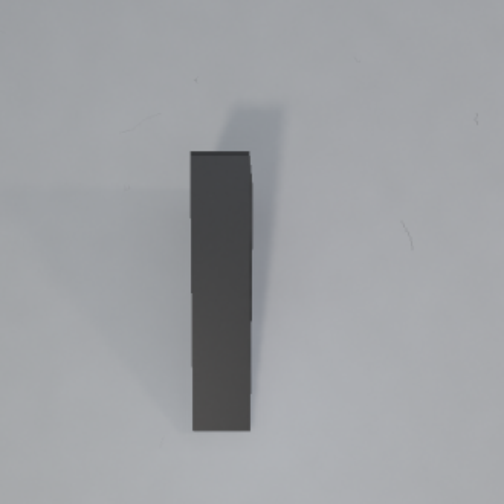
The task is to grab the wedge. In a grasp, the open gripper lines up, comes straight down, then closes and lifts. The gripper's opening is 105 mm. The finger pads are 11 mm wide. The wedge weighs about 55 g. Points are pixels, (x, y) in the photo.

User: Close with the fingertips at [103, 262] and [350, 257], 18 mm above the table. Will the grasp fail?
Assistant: No.
